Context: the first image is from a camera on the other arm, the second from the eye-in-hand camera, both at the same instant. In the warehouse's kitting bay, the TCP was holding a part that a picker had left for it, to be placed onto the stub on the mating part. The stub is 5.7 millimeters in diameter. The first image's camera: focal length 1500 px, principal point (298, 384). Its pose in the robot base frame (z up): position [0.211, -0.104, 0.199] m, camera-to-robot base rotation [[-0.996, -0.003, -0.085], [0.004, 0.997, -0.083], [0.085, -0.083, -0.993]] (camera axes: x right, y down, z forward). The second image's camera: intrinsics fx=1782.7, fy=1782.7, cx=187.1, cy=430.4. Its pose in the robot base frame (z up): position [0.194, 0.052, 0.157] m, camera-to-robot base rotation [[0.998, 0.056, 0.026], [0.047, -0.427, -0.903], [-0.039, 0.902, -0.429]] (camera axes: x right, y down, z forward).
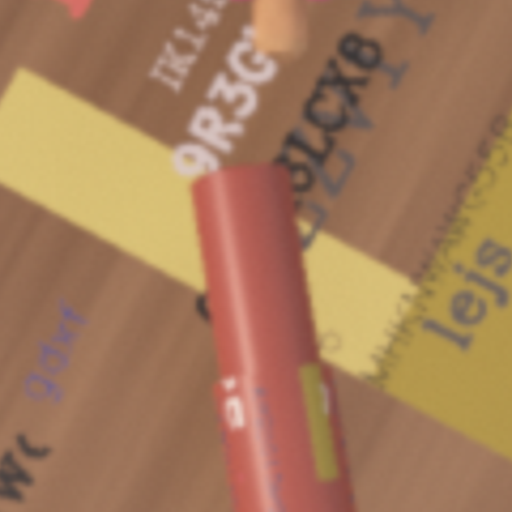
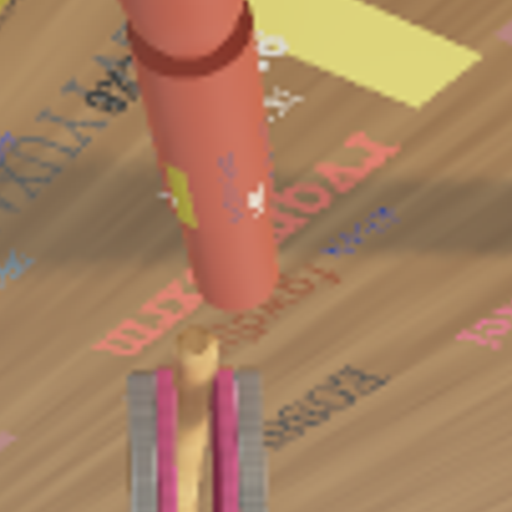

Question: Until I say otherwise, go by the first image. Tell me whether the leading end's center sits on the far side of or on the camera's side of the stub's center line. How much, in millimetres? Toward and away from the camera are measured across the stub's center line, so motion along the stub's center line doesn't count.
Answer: far side, 3.6 mm
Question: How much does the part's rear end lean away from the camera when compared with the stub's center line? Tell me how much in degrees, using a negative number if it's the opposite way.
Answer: 2
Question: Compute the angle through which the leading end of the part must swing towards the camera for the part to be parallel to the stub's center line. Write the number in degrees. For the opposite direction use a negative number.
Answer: -2
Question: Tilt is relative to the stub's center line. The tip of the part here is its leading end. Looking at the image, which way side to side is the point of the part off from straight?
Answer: Left
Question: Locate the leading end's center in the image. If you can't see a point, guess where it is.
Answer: (239, 176)
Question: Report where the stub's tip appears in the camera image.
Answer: (280, 56)
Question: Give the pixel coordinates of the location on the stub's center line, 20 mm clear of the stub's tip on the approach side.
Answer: (282, 245)
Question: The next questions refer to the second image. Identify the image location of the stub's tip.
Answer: (196, 342)
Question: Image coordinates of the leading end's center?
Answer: (236, 275)
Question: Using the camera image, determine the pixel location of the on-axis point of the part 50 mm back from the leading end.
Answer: (190, 28)
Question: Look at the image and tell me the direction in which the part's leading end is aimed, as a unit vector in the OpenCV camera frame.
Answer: [0.11, 0.41, 0.91]
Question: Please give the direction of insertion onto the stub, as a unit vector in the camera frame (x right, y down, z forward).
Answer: [-0.05, 0.39, 0.92]
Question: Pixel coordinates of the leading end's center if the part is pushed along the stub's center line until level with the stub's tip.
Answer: (229, 317)
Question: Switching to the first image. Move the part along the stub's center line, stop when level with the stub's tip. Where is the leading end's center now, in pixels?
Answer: (238, 67)
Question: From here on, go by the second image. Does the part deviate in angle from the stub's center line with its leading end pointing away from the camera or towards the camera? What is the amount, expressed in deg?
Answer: 0 degrees
